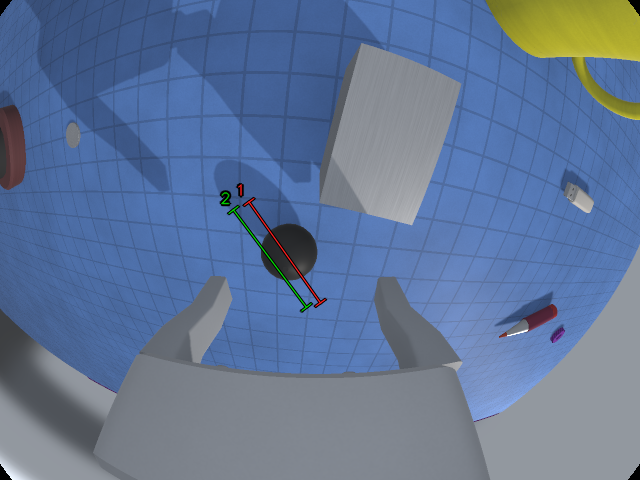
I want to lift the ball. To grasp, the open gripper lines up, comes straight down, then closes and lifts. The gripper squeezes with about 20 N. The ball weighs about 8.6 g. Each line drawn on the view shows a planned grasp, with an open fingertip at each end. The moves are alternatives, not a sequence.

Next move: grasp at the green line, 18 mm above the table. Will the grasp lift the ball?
Yes

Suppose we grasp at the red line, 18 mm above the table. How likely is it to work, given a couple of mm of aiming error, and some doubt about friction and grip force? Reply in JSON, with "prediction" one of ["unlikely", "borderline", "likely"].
{"prediction": "likely"}
